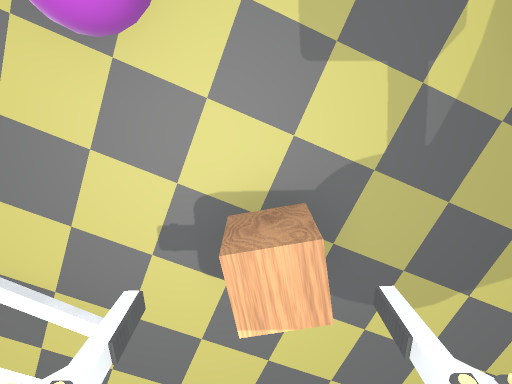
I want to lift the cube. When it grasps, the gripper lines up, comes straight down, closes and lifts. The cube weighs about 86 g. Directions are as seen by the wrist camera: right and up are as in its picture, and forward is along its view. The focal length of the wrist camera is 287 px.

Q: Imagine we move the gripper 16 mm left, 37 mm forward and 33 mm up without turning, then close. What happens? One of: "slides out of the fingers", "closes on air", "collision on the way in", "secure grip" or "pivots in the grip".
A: slides out of the fingers

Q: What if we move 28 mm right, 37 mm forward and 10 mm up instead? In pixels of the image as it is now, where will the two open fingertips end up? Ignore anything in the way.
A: [215, 260] and [394, 257]

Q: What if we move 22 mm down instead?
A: [144, 345] and [373, 341]

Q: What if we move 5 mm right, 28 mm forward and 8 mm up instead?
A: [172, 267] and [361, 263]
